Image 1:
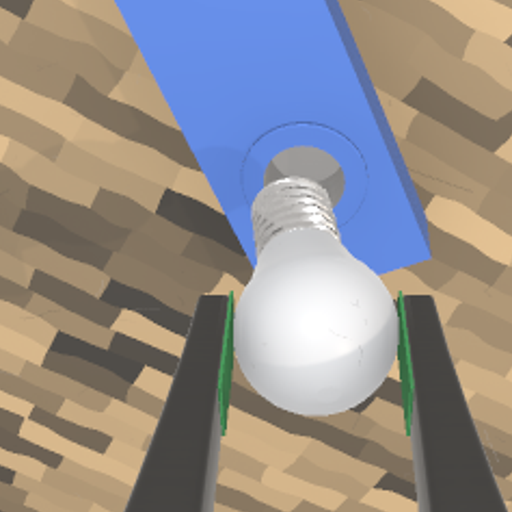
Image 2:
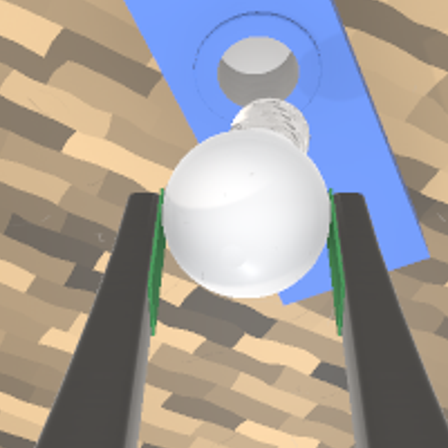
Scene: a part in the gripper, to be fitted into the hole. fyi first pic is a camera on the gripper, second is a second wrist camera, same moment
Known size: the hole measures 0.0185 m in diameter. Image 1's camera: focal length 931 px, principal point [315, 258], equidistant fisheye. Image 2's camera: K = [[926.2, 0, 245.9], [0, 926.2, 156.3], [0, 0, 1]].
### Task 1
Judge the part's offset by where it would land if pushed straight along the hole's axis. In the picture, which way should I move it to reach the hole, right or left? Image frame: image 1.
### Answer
right
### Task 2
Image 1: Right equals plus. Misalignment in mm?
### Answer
-2 mm
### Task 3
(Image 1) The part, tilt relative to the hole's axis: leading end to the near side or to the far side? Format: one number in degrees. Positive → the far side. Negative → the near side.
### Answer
-7
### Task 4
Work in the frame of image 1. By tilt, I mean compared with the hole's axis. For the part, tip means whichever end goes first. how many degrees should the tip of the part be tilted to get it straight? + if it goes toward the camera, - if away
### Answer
-7°
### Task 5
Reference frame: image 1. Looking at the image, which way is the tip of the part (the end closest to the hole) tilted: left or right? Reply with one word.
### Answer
left
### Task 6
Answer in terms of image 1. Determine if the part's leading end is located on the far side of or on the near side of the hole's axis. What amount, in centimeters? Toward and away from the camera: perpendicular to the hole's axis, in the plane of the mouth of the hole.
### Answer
0.4 cm to the near side
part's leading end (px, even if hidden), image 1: [290, 207]
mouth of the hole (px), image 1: [304, 182]
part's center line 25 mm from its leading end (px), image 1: [307, 291]
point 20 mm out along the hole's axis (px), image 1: [299, 229]
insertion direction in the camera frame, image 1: [0.04, -0.55, 0.84]
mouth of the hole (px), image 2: [258, 73]
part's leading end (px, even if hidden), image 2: [271, 133]
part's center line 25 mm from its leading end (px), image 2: [254, 186]
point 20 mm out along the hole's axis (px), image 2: [262, 119]
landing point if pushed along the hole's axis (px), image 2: [266, 90]
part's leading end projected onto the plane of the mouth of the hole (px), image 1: [295, 165]
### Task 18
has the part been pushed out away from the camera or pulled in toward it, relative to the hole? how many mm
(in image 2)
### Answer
pushed out away from the camera, 4 mm
